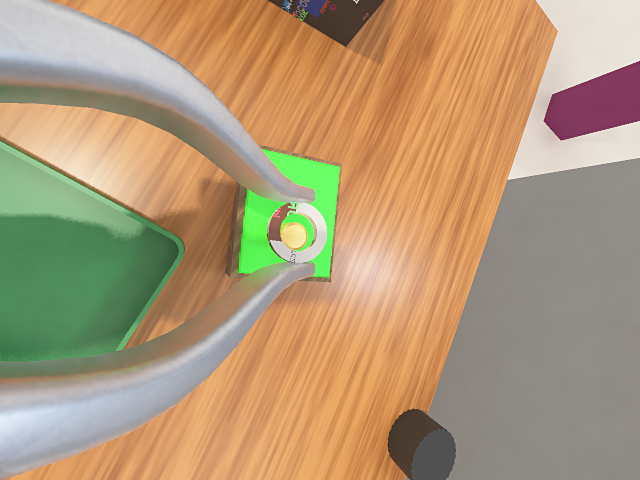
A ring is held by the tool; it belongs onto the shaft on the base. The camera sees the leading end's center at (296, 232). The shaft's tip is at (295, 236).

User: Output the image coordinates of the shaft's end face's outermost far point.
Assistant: (305, 236)
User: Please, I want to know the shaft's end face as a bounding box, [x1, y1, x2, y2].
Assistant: [284, 225, 305, 248]
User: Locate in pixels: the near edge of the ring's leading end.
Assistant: (266, 231)
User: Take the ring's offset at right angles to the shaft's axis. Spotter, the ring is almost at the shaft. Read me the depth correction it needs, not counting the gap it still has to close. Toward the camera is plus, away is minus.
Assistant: -3.7 mm
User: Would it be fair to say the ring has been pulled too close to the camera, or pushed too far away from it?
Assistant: pulled
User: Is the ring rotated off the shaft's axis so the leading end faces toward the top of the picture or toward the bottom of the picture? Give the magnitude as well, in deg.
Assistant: Down, 4.8 degrees
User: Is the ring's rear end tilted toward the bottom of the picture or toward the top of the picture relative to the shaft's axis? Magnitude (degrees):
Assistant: Up, 4.8 degrees
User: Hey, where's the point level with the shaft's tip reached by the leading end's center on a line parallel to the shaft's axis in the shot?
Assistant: (288, 232)
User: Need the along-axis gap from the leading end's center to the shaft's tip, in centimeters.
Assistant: 1.17 cm
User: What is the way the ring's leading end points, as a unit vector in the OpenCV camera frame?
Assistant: [-0.40, 0.08, 0.91]
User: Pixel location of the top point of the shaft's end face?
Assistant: (295, 225)
